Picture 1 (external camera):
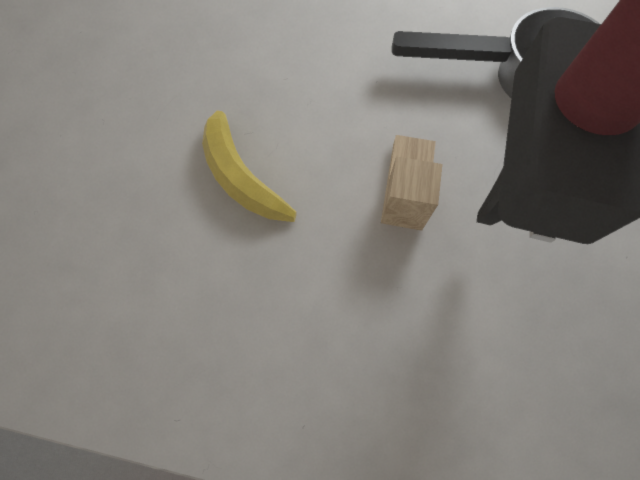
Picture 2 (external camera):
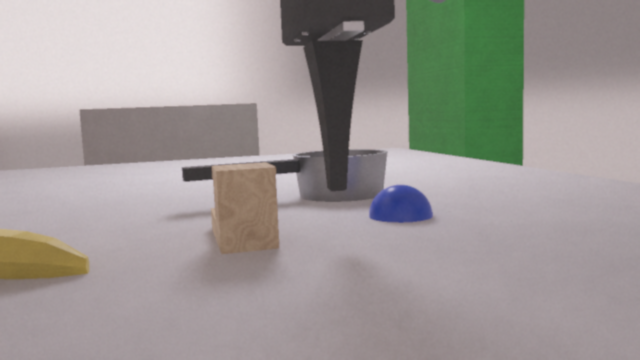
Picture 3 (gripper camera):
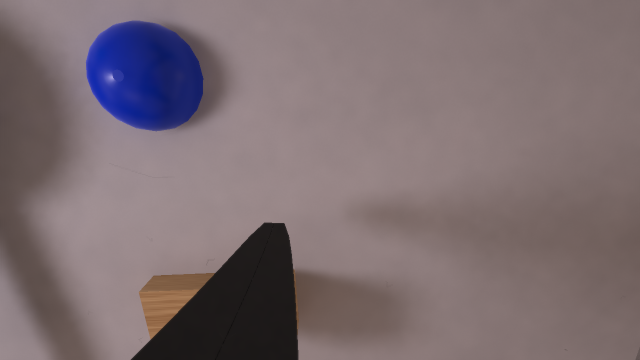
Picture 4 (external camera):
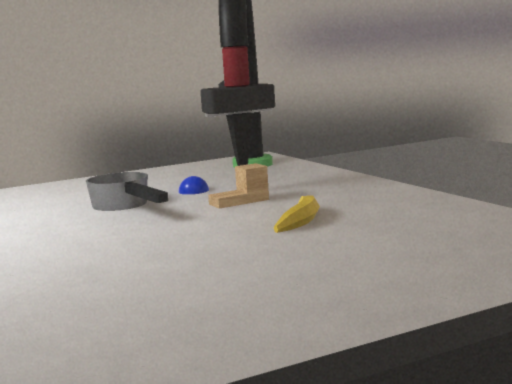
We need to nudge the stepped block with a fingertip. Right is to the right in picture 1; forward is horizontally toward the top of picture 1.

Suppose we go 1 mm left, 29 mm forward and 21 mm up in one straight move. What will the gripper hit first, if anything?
Nothing
